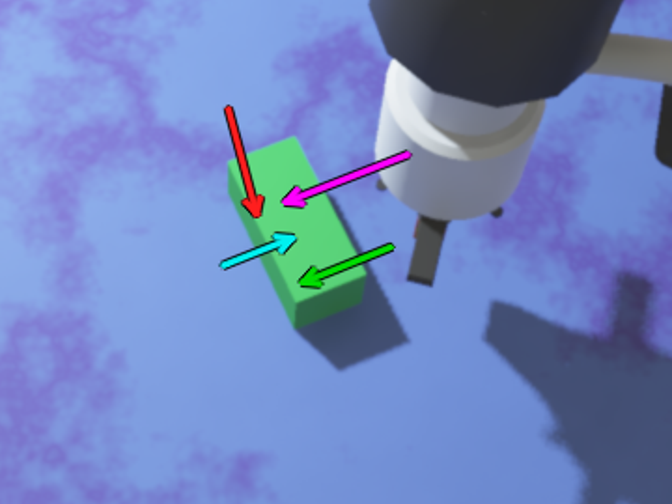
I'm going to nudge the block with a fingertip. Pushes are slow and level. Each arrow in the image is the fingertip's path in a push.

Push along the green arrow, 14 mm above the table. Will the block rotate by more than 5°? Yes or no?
Yes

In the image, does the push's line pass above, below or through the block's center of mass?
Below it
